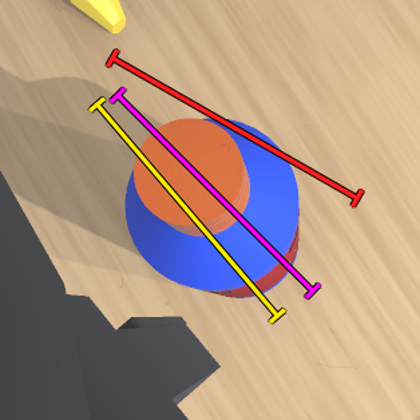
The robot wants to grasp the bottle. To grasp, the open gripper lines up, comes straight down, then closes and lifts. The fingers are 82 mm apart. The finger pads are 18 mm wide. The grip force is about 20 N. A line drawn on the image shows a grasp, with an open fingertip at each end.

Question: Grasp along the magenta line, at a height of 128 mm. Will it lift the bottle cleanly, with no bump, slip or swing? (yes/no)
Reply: yes
